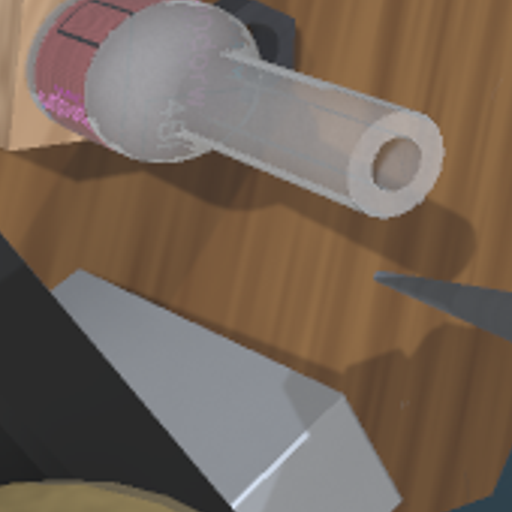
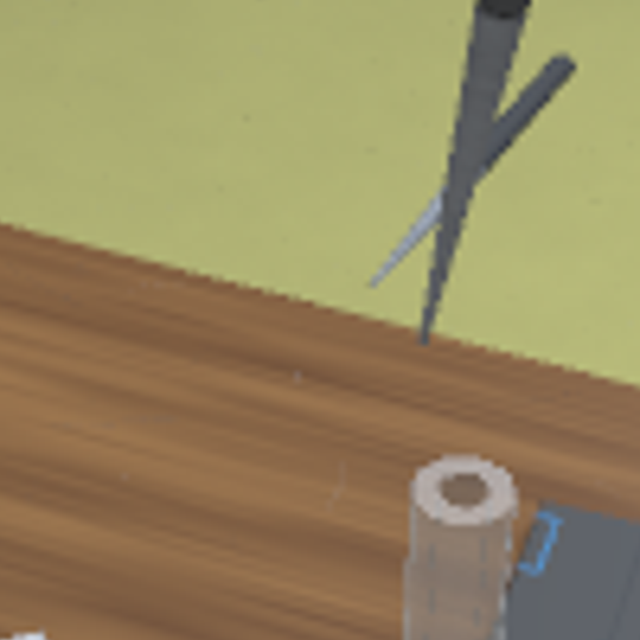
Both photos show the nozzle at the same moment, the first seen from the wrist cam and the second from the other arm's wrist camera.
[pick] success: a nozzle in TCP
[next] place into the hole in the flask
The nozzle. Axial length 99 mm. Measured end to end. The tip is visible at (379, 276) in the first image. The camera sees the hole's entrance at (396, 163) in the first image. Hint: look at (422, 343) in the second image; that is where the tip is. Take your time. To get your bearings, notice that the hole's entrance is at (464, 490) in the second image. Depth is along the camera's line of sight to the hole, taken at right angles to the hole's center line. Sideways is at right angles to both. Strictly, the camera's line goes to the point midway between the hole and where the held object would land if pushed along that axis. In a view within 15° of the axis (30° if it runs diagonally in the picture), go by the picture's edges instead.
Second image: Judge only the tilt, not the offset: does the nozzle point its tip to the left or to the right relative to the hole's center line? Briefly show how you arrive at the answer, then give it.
Tip at (422, 343)
30 mm back along its center line: (468, 148)
If it were straight, that would be at (434, 153)
The difference has a component of 33.4 px to the right
At about 7.82 px/mm, that's 33.4 / 7.82 = 4.3 mm
Its back end leans asin(4.3 / 30) = 8° that way, so its tip points to the left
=> left
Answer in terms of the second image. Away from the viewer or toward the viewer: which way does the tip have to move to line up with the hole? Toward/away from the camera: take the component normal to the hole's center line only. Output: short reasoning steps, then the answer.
The second image: tip at (422, 343), hole at (464, 490)
The first image: tip at (379, 276), hole at (396, 163)
Let g be the gap along the axis, d the offset away from the second image's camera, and s the offset to the right in the second image
s ≈ -7.2 mm
In the second image it looks 19.5 mm out along the axis: 0.76 g + 0.65 d + 0.01 s = 19.5
In the first image it looks 4.0 mm out along the axis: 0.57 g - 0.68 d - 0.46 s = 4.0
Solving: g = 15.5 mm, d = 12.0 mm
=> toward
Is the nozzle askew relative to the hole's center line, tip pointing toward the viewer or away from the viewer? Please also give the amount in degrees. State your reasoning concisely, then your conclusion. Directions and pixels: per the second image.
If it were straight, the nozzle would be seen about 53° from end-on
It's seen about 57° from end-on
Its back end leans 57 - 53 = 4° away from the viewer, so its tip points toward the viewer
=> toward, 4 degrees
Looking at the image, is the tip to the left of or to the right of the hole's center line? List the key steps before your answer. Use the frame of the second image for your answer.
Tip at (422, 343), hole at (464, 490)
Gap along the axis ≈ 15.5 mm
Pushed straight in, it lands at (416, 431)
Its miss has a component of 51.5 px to the left
Scale that way ≈ 7.17 px/mm
Offset = 51.5 / 7.17 = 7.2 mm
=> left
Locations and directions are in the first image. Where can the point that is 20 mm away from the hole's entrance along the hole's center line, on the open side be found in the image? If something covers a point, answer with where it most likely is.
(482, 195)
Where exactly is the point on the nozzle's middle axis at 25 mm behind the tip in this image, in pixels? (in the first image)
(481, 306)
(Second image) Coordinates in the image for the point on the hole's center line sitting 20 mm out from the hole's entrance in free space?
(473, 374)
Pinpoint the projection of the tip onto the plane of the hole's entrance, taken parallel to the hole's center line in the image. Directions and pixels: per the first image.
(314, 246)
